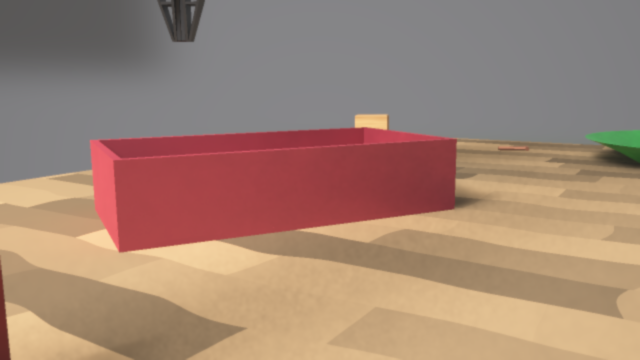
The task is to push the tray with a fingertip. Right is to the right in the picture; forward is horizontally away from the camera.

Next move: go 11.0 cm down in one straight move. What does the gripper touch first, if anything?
The tray
